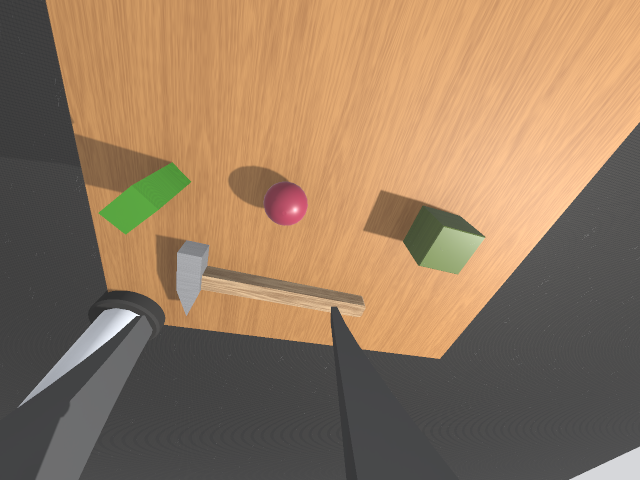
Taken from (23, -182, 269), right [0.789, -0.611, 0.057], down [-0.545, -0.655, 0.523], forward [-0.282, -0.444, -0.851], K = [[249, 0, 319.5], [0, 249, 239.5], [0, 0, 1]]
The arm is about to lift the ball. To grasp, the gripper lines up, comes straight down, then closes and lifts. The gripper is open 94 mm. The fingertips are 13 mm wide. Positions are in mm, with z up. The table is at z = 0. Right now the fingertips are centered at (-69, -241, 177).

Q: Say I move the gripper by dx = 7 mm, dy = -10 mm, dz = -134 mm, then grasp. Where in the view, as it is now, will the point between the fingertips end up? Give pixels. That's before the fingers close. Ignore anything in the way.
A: (282, 213)

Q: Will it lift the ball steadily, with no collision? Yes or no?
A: No
